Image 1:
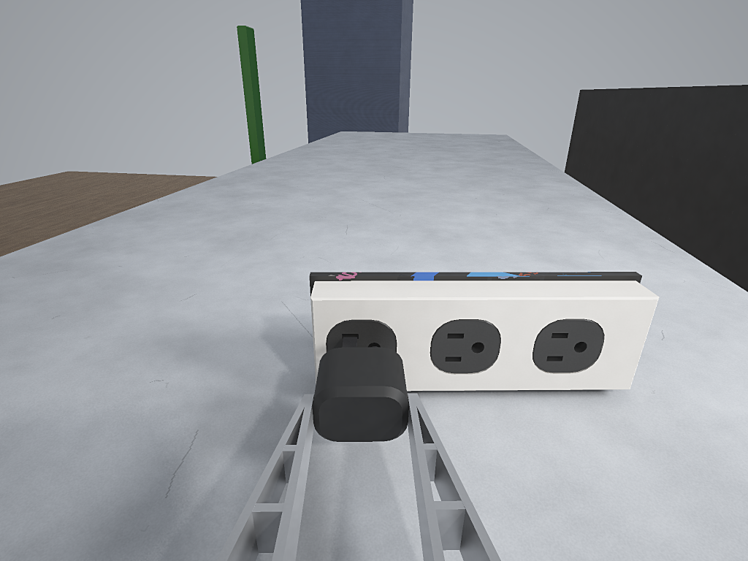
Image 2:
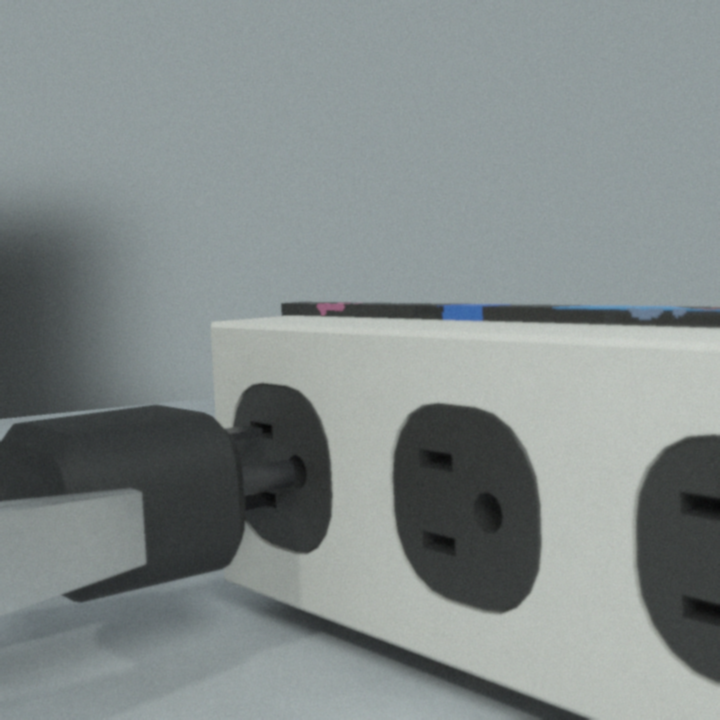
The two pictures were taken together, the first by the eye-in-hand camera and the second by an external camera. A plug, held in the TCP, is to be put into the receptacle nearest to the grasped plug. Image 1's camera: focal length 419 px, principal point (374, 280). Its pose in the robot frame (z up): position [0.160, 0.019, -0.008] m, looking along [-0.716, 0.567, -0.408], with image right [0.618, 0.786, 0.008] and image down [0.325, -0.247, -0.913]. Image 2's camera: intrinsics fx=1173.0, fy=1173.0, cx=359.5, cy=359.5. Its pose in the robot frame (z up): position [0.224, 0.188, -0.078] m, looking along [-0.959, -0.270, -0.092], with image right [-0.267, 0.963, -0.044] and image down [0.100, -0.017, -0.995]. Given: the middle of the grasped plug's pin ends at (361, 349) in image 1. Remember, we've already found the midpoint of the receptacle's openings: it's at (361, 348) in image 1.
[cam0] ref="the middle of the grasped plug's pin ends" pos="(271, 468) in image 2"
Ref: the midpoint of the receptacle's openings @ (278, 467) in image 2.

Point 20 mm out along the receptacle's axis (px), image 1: (361, 374)
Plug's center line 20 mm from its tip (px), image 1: (361, 377)
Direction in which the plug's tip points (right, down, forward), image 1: [-0.02, -0.41, 0.91]
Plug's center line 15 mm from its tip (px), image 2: (198, 481)
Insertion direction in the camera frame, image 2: [0.79, -0.09, 0.60]
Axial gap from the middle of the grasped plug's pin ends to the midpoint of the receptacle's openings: 1.5 mm
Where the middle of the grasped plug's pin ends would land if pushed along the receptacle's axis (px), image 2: (278, 467)
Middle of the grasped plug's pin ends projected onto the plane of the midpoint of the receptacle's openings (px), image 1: (361, 348)
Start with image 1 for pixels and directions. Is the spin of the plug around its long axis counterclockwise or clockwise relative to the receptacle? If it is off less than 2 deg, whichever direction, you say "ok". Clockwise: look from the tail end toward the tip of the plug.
ok
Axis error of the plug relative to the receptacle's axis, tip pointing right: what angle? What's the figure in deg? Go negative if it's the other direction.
0
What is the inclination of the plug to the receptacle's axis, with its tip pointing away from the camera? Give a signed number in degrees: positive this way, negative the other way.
0
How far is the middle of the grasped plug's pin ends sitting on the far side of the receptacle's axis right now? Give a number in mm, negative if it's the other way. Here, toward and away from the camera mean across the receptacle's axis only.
-0.1
